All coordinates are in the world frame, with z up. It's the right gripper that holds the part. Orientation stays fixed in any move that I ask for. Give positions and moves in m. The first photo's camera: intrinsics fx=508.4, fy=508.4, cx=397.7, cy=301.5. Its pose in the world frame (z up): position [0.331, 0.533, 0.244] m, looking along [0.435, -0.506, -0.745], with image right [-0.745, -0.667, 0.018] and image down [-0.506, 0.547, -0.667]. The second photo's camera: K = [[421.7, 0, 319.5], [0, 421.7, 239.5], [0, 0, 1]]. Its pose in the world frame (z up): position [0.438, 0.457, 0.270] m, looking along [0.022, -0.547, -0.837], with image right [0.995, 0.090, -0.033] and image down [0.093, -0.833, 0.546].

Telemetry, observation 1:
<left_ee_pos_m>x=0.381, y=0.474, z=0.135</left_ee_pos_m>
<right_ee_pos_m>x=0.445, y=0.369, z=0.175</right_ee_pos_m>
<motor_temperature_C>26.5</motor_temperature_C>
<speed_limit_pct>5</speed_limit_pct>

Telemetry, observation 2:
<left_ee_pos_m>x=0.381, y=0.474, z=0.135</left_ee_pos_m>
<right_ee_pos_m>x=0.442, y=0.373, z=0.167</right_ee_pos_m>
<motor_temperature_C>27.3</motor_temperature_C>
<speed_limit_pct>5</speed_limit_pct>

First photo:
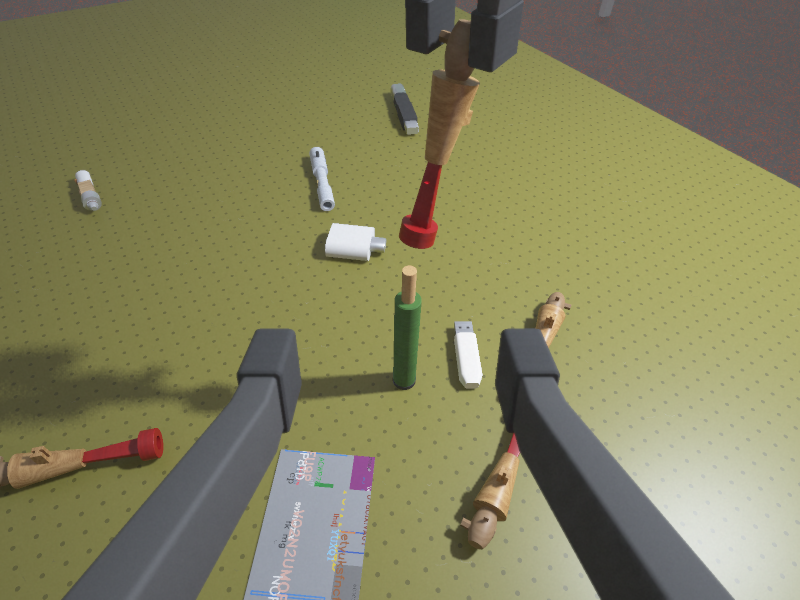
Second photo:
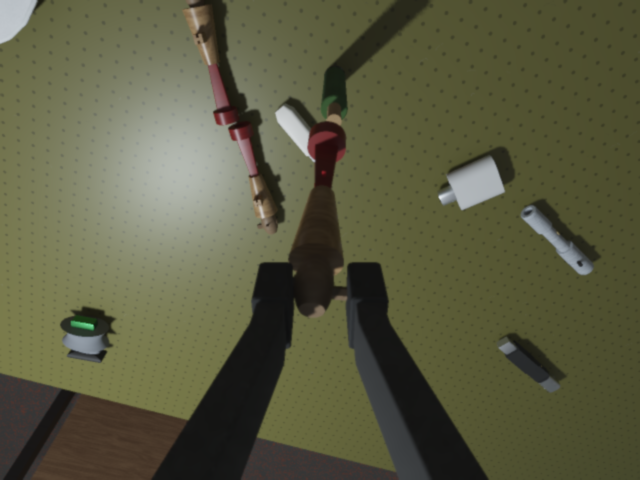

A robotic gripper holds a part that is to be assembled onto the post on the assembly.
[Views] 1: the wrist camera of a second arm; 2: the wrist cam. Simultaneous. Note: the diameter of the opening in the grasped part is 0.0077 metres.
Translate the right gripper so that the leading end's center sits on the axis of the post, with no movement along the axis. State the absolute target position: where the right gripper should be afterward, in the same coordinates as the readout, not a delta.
x=0.445, y=0.373, z=0.167
